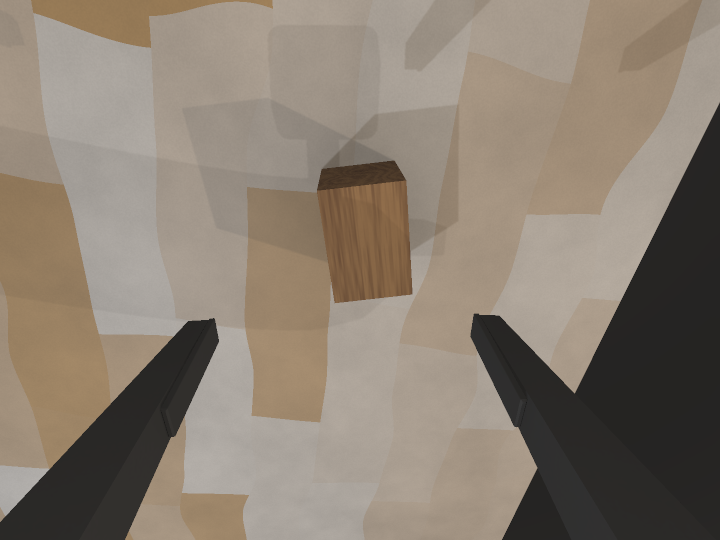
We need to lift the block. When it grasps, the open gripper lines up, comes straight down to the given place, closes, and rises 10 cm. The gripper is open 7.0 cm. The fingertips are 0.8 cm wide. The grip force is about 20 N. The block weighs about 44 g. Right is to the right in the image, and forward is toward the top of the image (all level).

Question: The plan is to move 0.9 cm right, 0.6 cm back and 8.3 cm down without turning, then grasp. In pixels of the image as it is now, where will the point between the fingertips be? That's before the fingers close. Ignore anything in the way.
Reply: (363, 236)

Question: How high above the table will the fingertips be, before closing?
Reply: 2.0 cm

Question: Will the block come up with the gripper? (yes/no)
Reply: yes
